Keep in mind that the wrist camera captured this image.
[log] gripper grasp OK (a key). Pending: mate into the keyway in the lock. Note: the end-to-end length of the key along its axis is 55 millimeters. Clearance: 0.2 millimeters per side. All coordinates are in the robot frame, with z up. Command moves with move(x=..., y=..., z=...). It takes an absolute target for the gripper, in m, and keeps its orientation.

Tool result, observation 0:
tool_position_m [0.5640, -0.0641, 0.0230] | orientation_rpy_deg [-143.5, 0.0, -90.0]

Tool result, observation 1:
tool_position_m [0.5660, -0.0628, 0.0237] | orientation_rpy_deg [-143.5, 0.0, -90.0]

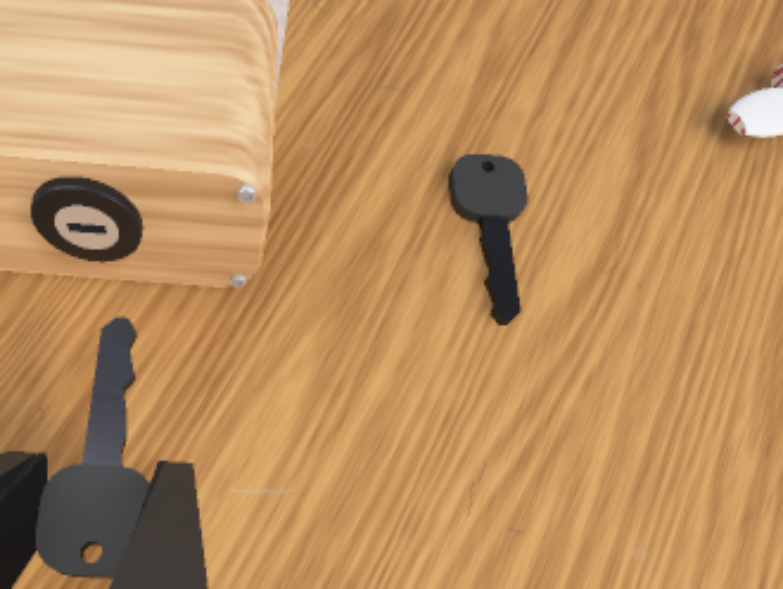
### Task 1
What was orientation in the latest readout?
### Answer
[-143.5, 0.0, -90.0]
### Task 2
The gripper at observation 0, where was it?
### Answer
[0.5640, -0.0641, 0.0230]
